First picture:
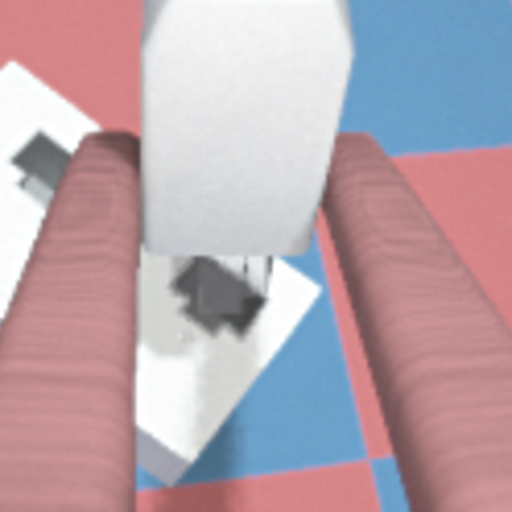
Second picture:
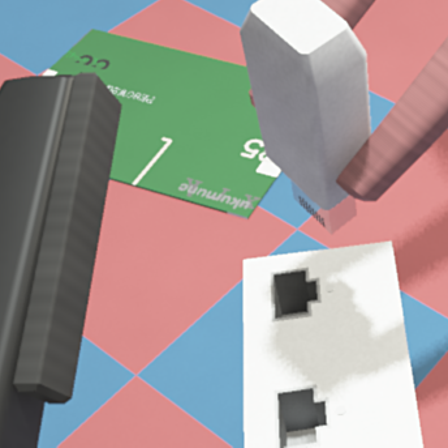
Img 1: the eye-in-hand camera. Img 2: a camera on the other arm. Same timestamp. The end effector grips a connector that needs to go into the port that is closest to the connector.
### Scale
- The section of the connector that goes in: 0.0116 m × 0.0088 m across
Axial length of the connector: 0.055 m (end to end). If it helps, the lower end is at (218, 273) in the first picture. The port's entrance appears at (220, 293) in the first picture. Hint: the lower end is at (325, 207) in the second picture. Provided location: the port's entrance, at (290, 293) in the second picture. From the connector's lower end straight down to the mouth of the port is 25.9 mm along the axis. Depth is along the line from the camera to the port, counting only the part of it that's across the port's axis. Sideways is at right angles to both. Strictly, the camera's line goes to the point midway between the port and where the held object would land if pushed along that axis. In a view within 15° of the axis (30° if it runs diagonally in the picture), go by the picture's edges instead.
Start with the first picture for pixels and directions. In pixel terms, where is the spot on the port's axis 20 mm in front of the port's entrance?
(252, 237)

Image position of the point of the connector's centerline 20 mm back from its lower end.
(227, 185)

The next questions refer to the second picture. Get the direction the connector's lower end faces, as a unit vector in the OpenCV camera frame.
[-0.04, 0.59, 0.80]

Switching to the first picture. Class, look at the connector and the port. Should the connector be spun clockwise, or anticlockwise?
clockwise

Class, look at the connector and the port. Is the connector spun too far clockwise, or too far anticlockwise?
anticlockwise

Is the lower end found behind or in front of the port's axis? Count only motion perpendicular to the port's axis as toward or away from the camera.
In front

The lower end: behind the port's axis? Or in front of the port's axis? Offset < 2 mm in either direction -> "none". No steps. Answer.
In front

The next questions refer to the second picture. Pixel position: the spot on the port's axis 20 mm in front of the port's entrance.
(278, 232)

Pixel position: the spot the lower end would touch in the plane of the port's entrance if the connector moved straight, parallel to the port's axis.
(336, 288)

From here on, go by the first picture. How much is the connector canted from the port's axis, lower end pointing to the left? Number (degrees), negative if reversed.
-11

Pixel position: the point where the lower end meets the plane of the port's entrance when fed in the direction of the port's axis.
(180, 343)

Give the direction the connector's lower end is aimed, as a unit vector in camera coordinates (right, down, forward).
[-0.06, 0.70, 0.71]

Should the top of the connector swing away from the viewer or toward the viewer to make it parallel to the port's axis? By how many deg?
1 degree toward
